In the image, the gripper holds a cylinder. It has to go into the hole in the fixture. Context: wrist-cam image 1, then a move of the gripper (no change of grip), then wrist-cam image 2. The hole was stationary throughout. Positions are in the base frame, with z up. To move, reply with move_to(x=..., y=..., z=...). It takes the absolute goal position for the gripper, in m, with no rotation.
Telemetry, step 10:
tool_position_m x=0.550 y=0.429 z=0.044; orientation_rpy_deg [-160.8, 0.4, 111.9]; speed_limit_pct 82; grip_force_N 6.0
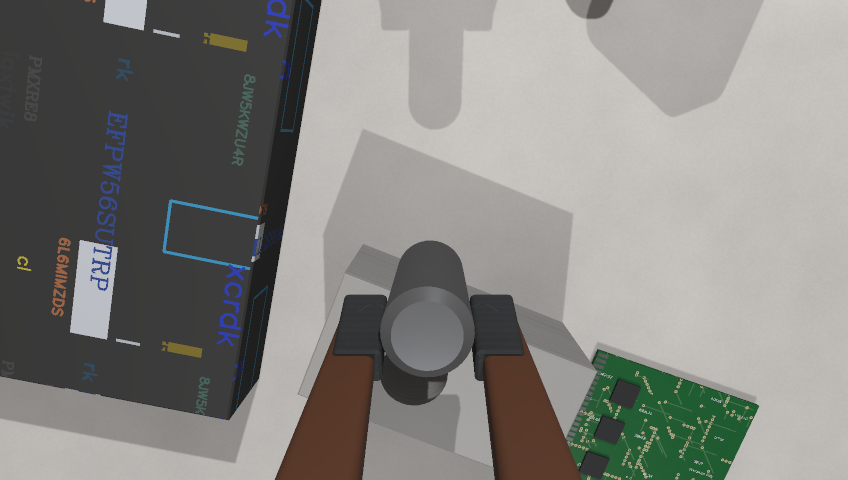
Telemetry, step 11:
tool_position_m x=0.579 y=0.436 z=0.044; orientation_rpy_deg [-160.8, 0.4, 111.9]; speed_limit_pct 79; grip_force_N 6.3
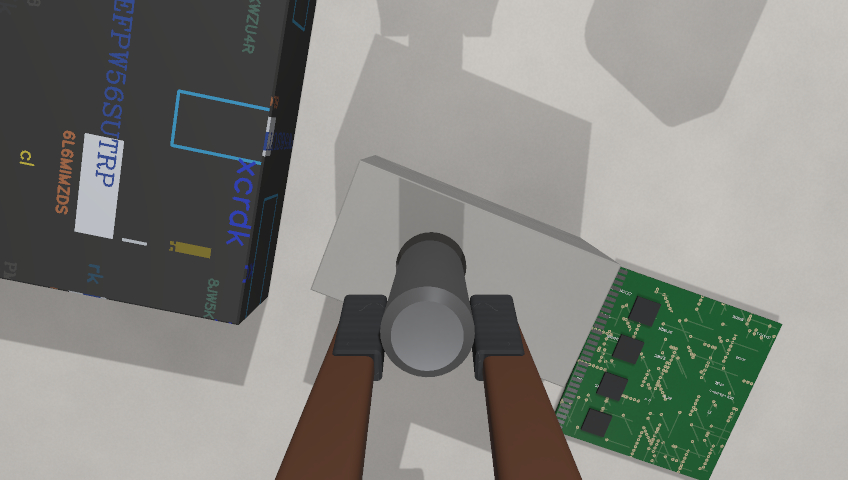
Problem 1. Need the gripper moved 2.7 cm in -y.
move_to(x=0.579, y=0.409, z=0.044)

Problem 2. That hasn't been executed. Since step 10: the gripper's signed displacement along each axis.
x=0.029 y=0.007 z=0.000

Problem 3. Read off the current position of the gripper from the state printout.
x=0.579 y=0.436 z=0.044
